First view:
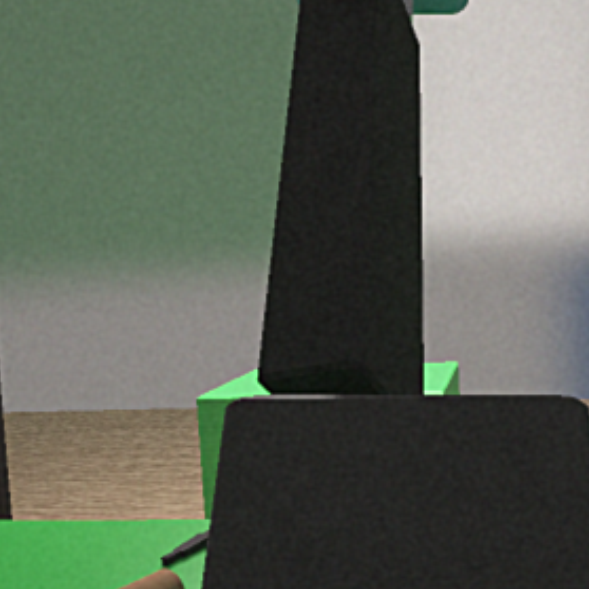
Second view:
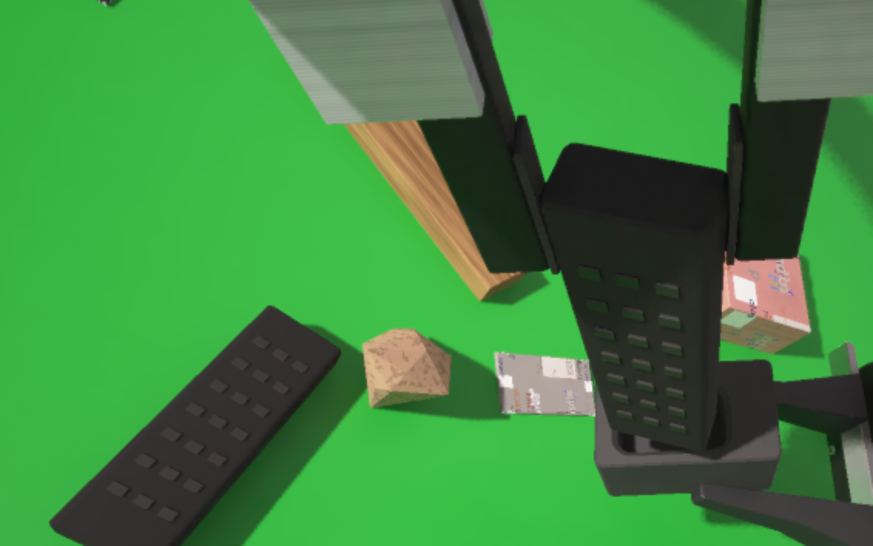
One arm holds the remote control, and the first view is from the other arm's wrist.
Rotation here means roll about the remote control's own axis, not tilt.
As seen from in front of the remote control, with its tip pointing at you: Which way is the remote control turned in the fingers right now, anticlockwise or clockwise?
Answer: anticlockwise
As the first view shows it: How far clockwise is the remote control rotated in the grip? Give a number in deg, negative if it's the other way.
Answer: -18
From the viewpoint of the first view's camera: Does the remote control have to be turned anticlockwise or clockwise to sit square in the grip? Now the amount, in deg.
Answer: clockwise, 18°
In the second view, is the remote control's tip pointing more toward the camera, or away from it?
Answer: away
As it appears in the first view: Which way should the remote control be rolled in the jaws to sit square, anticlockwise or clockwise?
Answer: clockwise
